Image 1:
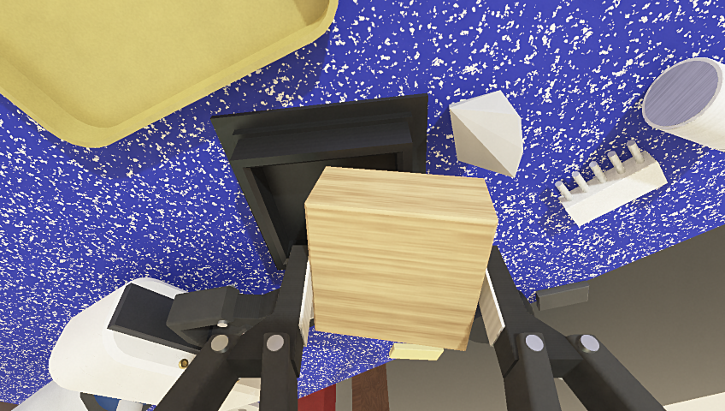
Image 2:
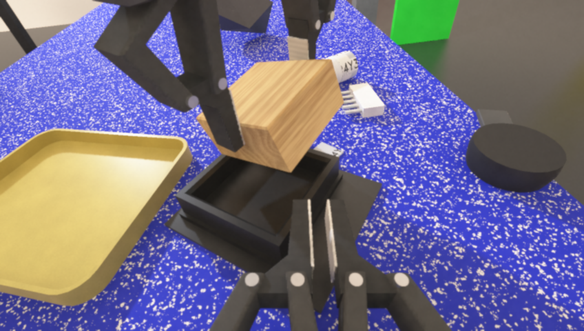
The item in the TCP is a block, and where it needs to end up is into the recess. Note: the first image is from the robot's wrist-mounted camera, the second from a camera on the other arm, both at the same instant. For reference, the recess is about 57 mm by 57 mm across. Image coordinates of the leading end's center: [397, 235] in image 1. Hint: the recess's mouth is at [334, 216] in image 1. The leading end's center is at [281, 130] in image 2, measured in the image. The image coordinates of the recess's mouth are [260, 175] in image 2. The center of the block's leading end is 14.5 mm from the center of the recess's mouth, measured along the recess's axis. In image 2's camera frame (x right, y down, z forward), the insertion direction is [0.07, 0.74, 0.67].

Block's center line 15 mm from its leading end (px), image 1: [395, 258]
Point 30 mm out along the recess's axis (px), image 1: [331, 273]
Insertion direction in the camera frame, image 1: [-0.03, -0.69, 0.73]
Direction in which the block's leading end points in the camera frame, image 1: [0.15, -0.50, 0.85]
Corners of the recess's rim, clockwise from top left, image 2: [189, 192], [250, 135], [327, 160], [275, 232]
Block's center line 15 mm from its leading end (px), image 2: [271, 109]
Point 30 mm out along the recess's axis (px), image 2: [251, 132]
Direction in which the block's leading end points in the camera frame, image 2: [0.36, 0.68, 0.64]
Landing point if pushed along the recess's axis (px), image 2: [283, 148]
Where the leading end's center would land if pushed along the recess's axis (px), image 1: [394, 209]
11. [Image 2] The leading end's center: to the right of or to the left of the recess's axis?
Right
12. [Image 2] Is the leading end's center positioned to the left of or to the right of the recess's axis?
Right
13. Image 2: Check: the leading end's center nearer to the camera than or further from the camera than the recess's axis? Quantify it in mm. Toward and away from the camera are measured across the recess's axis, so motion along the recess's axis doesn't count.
21 mm further
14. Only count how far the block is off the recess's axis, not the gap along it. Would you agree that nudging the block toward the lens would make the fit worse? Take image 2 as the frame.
No
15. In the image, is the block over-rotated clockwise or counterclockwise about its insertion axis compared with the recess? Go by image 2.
clockwise
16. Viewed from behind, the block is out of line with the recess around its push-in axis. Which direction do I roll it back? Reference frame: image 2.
Counterclockwise
